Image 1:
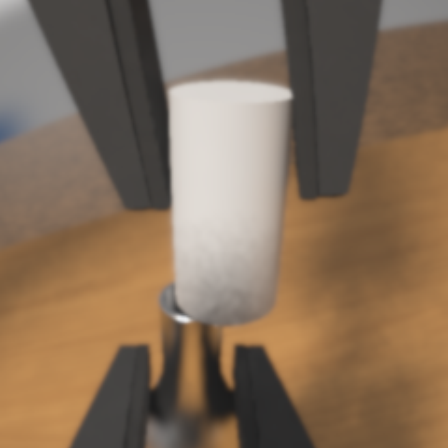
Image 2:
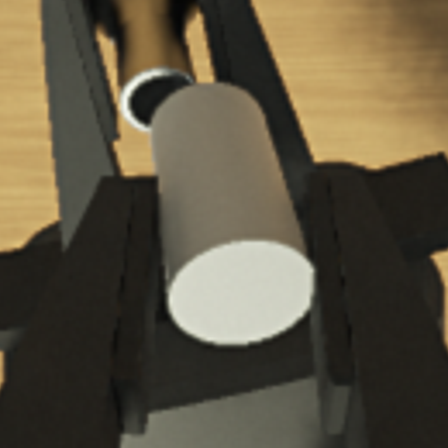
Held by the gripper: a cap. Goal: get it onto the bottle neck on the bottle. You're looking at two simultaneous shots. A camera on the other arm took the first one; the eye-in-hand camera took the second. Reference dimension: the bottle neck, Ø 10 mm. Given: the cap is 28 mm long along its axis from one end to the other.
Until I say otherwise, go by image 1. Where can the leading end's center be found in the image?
(226, 295)
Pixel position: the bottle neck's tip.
(192, 297)
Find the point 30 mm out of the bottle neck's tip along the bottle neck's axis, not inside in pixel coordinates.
(193, 96)
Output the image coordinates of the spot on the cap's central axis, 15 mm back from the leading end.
(229, 196)
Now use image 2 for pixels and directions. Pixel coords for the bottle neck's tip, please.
(160, 102)
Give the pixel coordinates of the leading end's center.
(207, 130)
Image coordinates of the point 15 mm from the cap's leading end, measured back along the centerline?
(224, 208)
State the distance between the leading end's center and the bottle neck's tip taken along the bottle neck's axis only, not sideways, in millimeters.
3.1
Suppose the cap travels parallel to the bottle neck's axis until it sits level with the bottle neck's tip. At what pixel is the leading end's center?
(203, 115)
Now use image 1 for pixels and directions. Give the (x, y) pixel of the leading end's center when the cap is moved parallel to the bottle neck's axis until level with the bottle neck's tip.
(225, 312)
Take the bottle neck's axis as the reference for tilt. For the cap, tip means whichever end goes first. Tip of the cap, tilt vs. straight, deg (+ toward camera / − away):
3.4°
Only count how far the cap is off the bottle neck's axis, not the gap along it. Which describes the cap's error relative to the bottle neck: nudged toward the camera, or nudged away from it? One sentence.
It's nudged toward the camera.
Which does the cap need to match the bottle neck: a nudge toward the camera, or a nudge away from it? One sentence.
It needs a nudge away from the camera.
